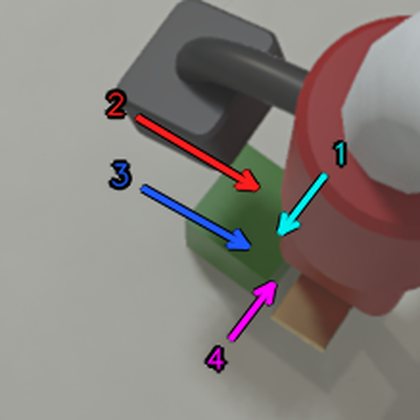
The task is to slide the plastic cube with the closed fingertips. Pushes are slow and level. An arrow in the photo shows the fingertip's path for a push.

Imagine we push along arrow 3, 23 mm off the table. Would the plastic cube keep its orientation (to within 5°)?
No
